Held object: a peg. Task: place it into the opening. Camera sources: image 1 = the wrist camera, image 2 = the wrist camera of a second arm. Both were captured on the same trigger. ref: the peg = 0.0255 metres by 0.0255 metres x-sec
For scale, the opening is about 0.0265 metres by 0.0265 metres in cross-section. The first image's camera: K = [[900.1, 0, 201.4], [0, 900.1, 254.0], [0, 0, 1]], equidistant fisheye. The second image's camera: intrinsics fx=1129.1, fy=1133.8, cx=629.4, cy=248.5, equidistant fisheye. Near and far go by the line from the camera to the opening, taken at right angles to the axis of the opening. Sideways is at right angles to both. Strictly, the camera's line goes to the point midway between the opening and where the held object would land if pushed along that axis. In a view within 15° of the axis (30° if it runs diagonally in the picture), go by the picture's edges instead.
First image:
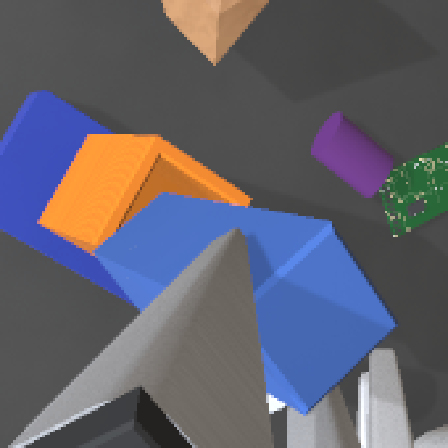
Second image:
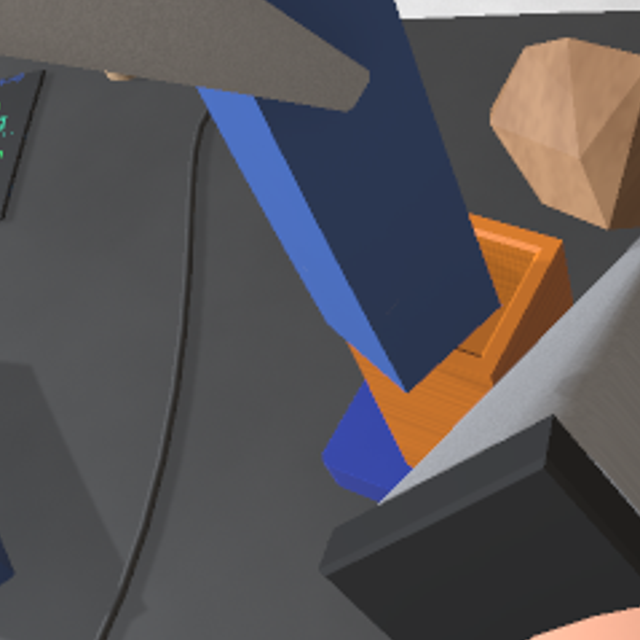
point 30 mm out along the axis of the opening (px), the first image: [222, 232]
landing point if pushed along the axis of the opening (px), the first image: [150, 255]

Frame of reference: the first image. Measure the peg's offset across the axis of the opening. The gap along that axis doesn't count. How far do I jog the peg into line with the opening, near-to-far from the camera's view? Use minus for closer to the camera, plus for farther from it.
+4.5 mm

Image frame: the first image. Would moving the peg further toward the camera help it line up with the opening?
No

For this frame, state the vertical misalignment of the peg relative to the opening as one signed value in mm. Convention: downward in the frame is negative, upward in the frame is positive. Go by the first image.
-11.3 mm

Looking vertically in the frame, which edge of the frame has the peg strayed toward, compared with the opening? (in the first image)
The bottom edge
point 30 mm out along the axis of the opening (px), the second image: [421, 187]

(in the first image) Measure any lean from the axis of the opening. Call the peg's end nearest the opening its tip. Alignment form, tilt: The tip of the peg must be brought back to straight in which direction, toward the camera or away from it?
The tip must be brought back 3° toward the camera.

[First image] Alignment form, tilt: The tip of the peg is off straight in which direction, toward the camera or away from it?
The tip is off straight by 3° away from the camera.
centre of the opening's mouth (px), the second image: [451, 282]
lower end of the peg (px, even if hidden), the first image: [153, 256]
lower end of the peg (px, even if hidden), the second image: [414, 318]

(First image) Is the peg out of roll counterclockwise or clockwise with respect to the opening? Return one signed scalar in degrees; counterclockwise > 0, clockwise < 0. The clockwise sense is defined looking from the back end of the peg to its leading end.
-20
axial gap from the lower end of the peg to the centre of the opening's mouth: 2.7 mm
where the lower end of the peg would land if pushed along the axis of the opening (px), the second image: [417, 325]
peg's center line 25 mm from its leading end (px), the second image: [378, 241]
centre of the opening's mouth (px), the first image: [176, 220]

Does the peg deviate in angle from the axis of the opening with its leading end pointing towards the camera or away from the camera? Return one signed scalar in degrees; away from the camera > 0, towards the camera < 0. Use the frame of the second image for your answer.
-1
